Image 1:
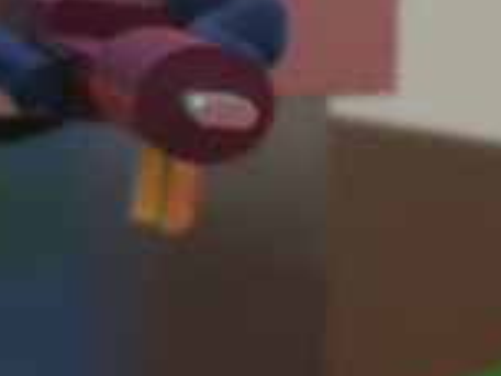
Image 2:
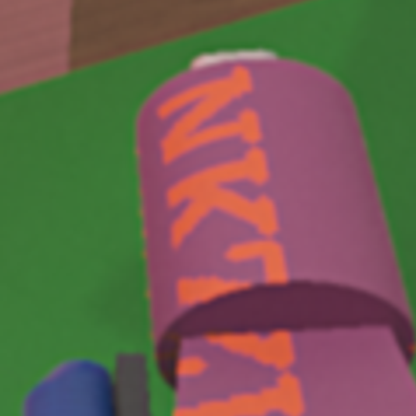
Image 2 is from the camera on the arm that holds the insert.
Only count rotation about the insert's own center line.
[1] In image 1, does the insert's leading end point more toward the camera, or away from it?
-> Toward
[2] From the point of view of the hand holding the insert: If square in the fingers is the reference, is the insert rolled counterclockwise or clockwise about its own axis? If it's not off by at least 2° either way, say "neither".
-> Counterclockwise
